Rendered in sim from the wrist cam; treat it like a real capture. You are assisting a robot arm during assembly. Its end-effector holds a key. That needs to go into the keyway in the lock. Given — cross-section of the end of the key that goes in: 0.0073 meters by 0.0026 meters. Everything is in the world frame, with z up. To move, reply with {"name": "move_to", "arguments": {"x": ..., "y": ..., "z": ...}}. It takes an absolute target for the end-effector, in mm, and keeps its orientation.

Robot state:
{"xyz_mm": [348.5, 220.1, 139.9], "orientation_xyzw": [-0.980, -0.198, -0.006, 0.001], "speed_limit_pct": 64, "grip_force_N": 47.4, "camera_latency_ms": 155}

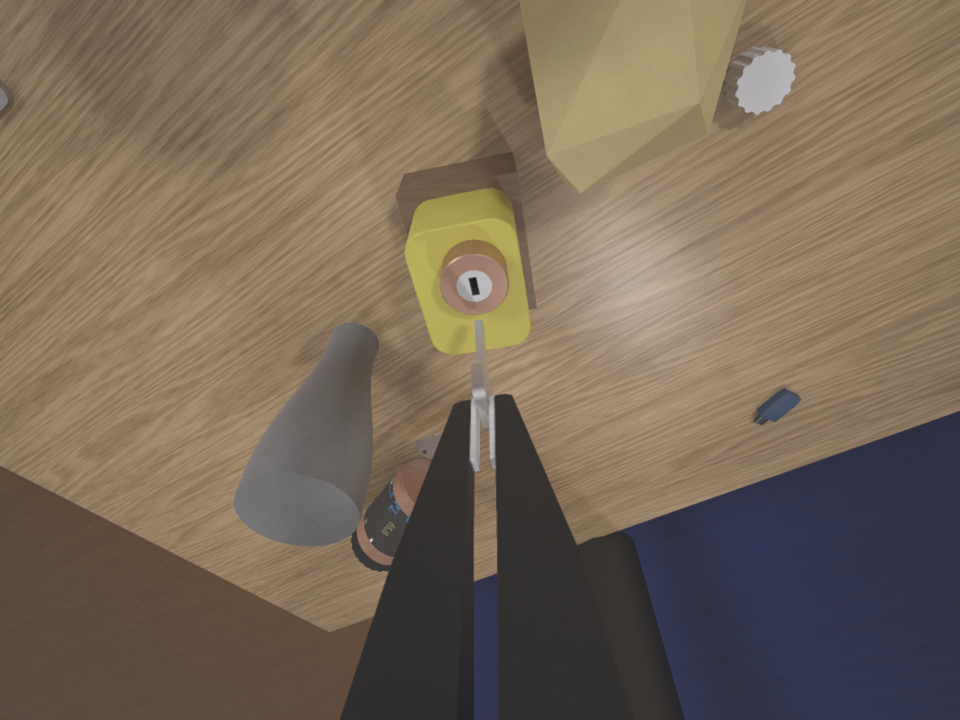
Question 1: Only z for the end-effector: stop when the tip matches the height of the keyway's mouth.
{"name": "move_to", "arguments": {"x": 348.5, "y": 220.1, "z": 133.8}}

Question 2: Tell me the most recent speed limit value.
64%
